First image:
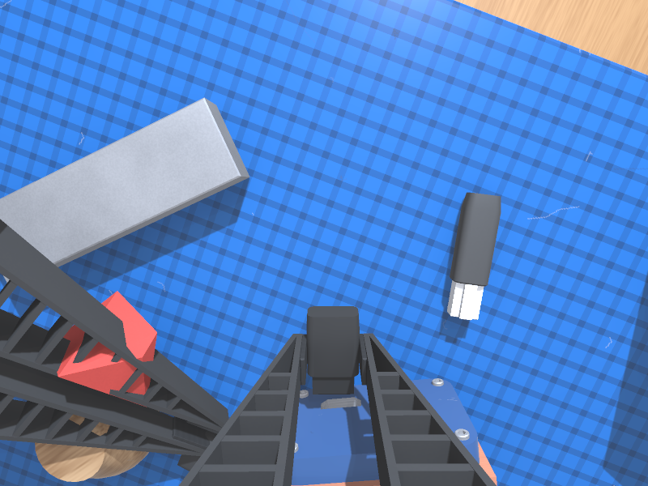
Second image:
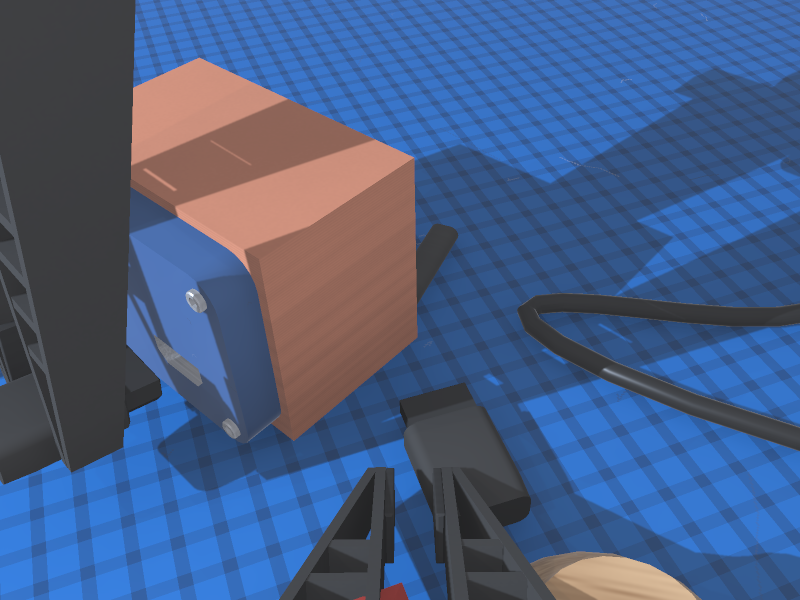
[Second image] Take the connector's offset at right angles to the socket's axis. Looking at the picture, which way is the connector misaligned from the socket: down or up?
Up
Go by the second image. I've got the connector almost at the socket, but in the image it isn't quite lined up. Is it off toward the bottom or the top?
top
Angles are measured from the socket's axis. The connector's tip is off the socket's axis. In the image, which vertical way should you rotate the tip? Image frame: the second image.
Up
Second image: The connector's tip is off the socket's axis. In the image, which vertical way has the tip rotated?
Down
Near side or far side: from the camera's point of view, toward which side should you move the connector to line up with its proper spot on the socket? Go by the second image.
Far side
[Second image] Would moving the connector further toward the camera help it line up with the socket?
No
